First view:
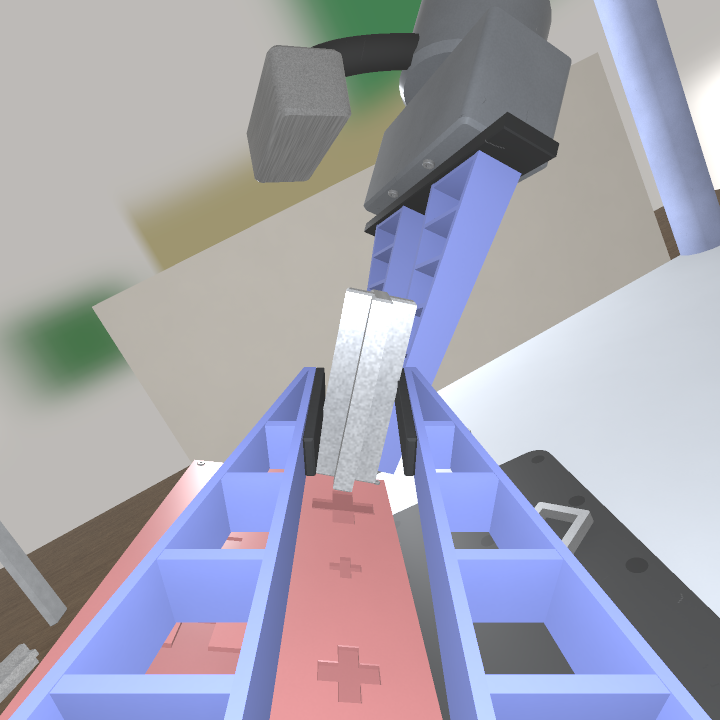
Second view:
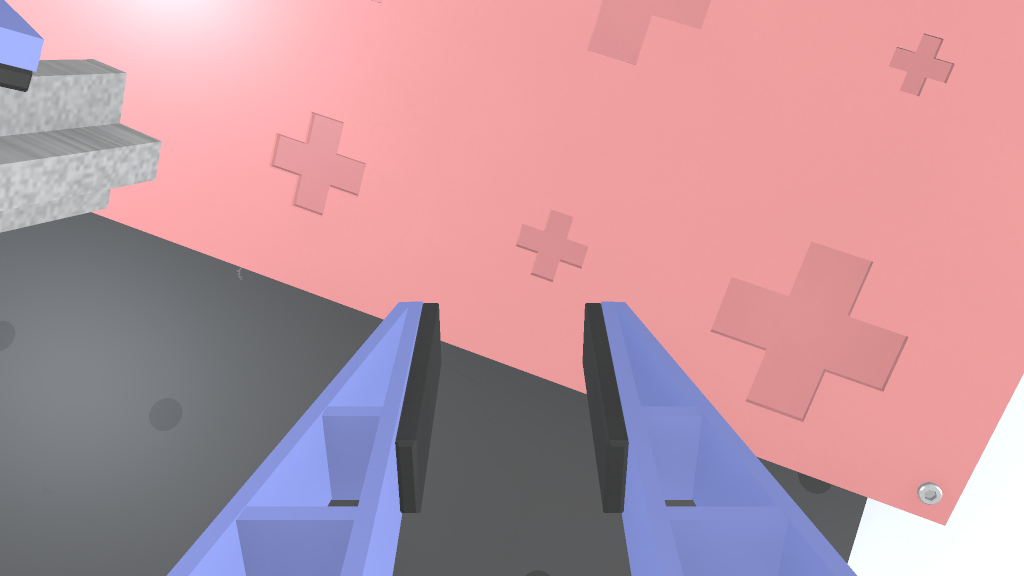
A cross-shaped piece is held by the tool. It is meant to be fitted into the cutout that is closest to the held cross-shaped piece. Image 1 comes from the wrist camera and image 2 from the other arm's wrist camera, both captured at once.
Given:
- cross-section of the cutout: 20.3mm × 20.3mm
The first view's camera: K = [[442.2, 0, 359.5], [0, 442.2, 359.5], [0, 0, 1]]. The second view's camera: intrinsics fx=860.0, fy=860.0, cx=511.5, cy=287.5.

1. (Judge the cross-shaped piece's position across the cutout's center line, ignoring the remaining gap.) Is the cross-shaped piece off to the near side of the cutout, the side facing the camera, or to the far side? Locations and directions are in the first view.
near
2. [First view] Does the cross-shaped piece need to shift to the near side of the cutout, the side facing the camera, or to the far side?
far
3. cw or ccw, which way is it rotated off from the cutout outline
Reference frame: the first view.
cw
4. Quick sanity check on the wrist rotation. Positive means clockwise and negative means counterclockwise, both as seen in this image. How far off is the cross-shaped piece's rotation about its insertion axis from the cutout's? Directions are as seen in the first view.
2°
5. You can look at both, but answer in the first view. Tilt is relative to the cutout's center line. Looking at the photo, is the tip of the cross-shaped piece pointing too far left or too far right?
It's pointing too far left.
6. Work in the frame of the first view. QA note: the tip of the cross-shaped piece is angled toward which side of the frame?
Left
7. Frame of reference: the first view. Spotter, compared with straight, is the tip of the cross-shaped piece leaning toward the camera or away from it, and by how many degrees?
Away from the camera, 5°
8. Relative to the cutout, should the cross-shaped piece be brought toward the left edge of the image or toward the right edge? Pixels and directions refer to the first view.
It should be brought toward the right edge.
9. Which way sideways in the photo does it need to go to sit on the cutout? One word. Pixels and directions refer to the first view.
right
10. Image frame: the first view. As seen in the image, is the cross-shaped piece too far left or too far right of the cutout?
Too far left
